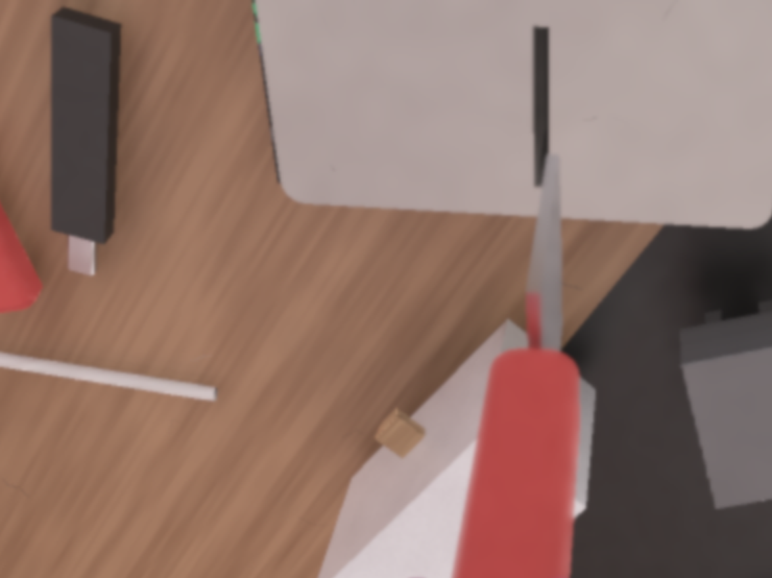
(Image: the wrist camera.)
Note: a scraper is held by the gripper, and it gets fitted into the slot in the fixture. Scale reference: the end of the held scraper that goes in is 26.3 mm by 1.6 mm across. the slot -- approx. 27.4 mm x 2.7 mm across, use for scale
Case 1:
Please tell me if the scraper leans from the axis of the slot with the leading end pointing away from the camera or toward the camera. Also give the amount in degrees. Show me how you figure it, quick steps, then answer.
Leading end at [558, 220]
50 mm back along its center line: [535, 402]
If it were straight, that would be at [529, 396]
The difference has a component of 3.9 px away from the camera
At about 7.27 px/mm, that's 3.9 / 7.27 = 0.5 mm
Its rear end leans asin(0.5 / 50) = 1° that way, so its leading end points toward the camera
=> toward, 1 deg
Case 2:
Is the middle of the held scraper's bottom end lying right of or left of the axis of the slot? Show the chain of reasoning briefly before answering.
Leading end at [558, 220], slot at [541, 110]
Gap along the axis ≈ 39.8 mm
Pushed straight in, it lands at [573, 124]
Its miss has a component of 34.8 px right
Scale that way ≈ 5.89 px/mm
Offset = 34.8 / 5.89 = 5.9 mm
=> right
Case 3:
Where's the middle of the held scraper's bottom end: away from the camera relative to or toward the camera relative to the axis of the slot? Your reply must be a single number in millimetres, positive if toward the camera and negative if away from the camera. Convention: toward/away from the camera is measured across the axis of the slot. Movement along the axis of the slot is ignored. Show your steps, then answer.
Leading end at [558, 220], slot at [541, 110]
Gap along the axis ≈ 39.8 mm
Pushed straight in, it lands at [573, 124]
Its miss has a component of 6.0 px away from the camera
Scale that way ≈ 5.77 px/mm
Offset = 6.0 / 5.77 = 1.0 mm
=> -1.0
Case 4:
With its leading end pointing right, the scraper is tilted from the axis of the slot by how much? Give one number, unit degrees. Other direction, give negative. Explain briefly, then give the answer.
Leading end at [558, 220]
50 mm back along its center line: [535, 402]
If it were straight, that would be at [529, 396]
The difference has a component of 6.7 px right
At about 8.57 px/mm, that's 6.7 / 8.57 = 0.8 mm
Its rear end leans asin(0.8 / 50) = 1° that way, so its leading end points left
=> -1
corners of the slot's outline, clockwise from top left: [532, 26], [548, 27], [549, 187], [533, 187]
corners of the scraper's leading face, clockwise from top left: [554, 164], [559, 165], [561, 272], [556, 272]
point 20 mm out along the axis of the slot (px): [531, 153]
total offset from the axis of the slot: 6.0 mm
